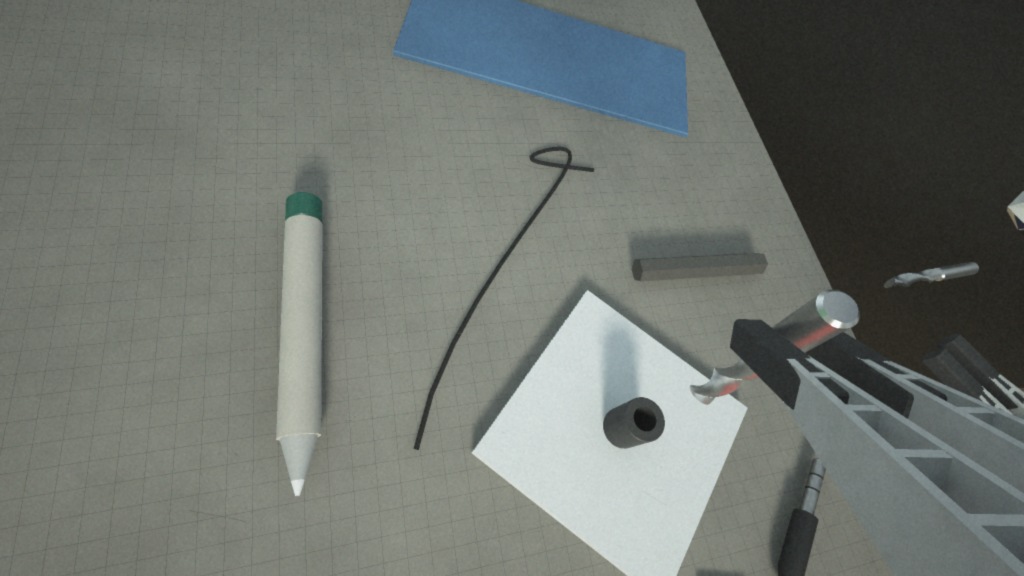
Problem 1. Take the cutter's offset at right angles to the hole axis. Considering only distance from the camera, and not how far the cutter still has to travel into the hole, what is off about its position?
It is too close to the camera
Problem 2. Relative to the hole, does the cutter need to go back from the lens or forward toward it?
Back from the lens, 0.7 mm.
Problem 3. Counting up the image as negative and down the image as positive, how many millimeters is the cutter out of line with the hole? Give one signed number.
-1.2 mm
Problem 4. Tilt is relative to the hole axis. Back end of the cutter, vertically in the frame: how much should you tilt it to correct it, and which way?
4°, down
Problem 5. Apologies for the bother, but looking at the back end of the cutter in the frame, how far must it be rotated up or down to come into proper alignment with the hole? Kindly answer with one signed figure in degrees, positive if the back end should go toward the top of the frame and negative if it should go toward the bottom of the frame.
-4°
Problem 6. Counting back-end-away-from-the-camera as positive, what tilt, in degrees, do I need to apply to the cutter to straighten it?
11 degrees
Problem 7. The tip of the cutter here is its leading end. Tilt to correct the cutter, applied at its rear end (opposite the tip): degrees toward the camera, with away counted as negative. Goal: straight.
-11°
